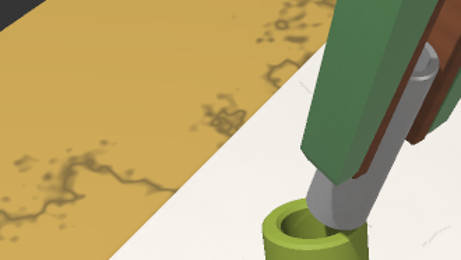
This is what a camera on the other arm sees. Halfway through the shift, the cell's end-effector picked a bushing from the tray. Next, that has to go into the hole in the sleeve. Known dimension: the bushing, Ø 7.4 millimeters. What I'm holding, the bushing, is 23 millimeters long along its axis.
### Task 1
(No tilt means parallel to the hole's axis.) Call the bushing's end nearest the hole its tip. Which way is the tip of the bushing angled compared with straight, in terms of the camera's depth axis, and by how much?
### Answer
Away from the camera, 20°

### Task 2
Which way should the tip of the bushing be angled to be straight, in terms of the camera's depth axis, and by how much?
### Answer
Toward the camera, 20°

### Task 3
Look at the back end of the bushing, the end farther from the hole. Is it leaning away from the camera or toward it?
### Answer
Toward it

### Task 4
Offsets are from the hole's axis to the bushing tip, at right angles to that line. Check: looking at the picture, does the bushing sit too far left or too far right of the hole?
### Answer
Too far right

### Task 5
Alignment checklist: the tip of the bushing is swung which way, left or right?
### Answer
left

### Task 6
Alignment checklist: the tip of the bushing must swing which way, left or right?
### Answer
right
